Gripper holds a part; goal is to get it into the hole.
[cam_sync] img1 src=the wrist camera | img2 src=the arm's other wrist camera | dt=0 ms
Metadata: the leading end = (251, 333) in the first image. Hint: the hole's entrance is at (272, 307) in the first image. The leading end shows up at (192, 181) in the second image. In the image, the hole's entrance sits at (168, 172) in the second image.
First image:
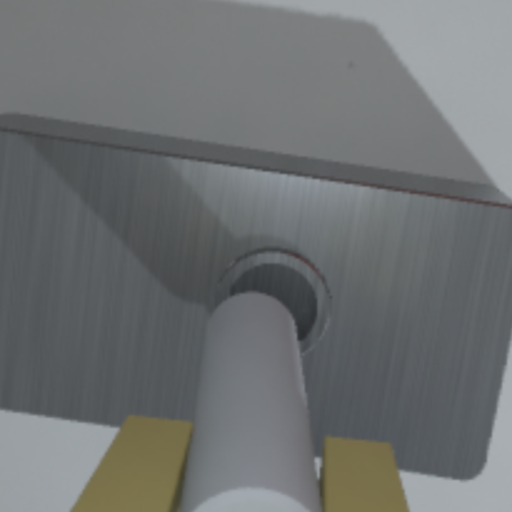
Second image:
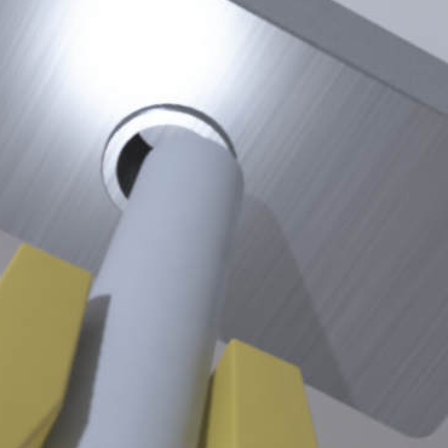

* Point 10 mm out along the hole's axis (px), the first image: (269, 321)
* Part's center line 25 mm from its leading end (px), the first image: (251, 380)
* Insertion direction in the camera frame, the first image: [0.04, -0.21, 0.98]
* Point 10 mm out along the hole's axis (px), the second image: (162, 200)
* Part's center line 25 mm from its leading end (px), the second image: (171, 254)
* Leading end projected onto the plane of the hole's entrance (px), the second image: (195, 162)
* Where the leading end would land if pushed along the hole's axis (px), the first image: (253, 324)
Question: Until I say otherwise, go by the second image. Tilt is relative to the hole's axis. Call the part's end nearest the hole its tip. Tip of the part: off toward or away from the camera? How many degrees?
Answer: Away, 2°
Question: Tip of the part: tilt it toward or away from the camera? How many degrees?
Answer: Toward, 2°
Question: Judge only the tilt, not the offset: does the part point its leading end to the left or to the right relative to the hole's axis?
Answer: Right
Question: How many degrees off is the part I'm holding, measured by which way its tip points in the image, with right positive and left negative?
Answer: 3°
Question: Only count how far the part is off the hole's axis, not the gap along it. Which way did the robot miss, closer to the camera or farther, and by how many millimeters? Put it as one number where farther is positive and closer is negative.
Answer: -2.5 mm
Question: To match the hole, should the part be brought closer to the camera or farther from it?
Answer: Farther
